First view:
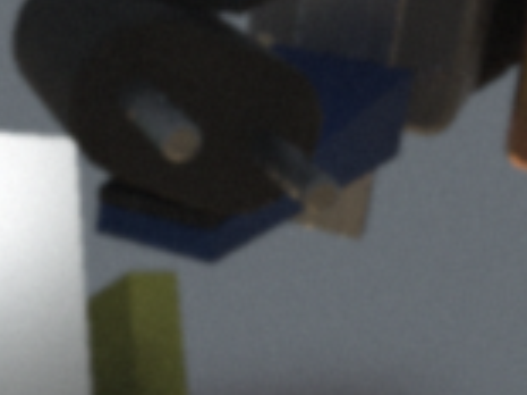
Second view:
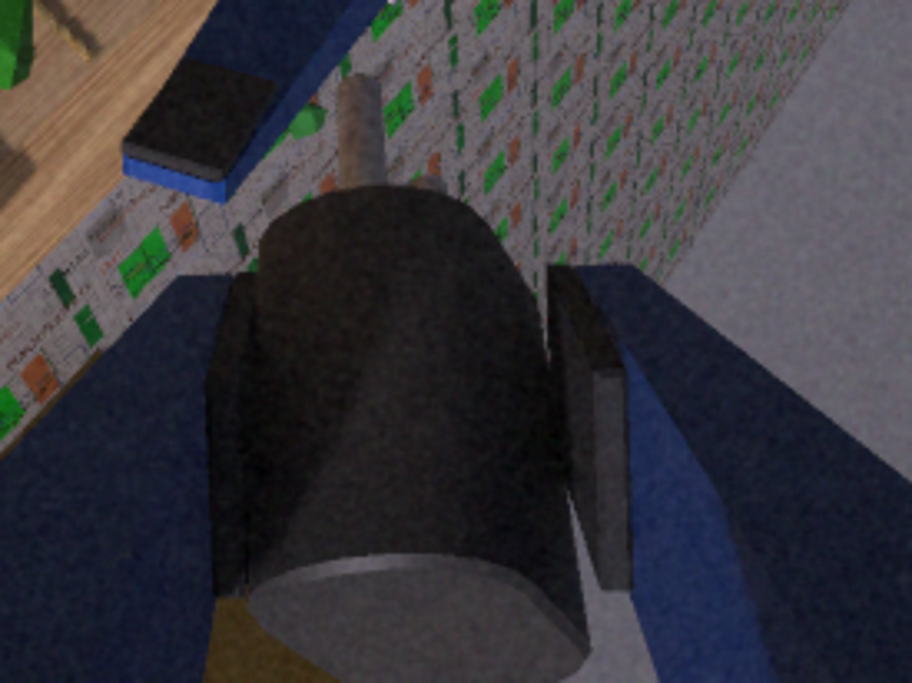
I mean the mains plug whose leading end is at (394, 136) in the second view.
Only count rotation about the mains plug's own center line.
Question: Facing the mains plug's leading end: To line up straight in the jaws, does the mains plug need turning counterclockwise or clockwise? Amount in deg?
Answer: counterclockwise, 21 degrees
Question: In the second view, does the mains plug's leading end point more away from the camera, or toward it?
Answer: away
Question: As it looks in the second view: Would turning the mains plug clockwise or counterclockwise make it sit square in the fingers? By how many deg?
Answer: clockwise, 21 degrees
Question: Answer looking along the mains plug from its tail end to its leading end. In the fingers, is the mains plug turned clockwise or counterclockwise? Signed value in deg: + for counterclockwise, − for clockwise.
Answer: 21
